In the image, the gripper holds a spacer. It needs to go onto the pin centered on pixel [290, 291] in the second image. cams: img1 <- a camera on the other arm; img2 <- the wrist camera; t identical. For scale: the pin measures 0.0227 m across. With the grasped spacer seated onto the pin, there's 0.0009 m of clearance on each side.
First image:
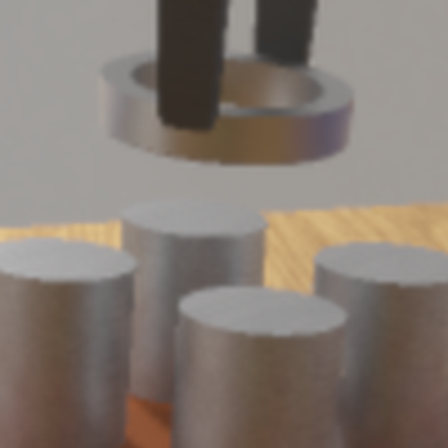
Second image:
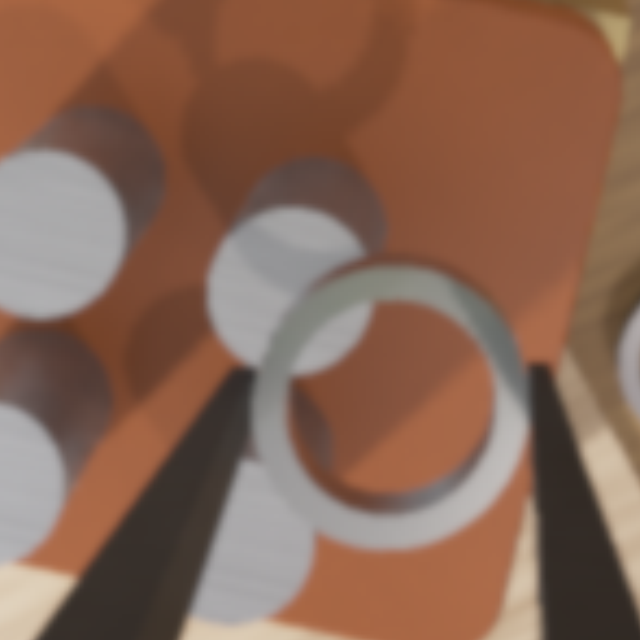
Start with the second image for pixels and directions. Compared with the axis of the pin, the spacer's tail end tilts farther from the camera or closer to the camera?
Closer
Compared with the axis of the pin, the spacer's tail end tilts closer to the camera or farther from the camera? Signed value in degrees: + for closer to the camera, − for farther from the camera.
3
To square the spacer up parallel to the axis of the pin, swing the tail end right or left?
Left
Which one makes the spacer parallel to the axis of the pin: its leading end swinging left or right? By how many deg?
2 degrees right
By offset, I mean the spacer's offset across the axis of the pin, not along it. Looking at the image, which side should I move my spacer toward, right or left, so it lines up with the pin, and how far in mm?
Left, 16 mm
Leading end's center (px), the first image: (223, 130)
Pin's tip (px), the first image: (262, 309)
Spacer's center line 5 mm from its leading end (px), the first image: (226, 91)
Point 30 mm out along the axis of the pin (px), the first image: (279, 92)
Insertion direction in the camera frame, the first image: [-0.06, 0.95, 0.31]
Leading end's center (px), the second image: (392, 387)
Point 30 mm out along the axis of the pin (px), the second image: (257, 381)
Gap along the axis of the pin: 27 mm
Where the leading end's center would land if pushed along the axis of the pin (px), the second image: (405, 304)
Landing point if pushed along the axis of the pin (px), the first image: (208, 337)
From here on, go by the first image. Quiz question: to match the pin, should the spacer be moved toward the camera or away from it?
Away from it
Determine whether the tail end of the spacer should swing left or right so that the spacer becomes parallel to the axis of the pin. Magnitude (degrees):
2 degrees left
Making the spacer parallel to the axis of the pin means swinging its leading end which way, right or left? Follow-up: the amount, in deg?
2 degrees right
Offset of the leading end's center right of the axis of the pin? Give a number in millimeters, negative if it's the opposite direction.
-7
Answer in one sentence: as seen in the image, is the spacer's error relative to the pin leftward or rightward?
Its error is leftward.
